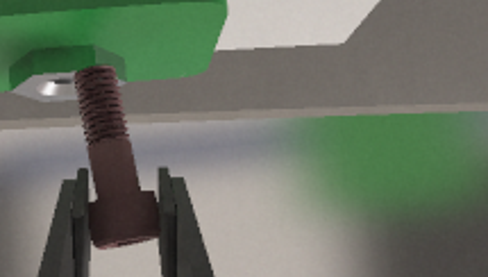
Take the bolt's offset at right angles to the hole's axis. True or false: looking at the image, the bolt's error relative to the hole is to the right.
True

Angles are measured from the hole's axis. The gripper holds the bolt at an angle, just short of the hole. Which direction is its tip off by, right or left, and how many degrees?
Left, 7 degrees

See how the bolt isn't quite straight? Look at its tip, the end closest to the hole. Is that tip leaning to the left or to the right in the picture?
Left

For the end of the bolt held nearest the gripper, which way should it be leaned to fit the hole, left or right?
left

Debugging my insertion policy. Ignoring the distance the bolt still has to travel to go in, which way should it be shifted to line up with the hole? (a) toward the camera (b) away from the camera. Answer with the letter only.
b

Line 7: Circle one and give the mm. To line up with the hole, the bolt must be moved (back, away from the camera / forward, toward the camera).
Back, away from the camera, 10.9 mm

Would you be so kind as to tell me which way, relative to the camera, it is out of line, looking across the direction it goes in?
Toward the camera
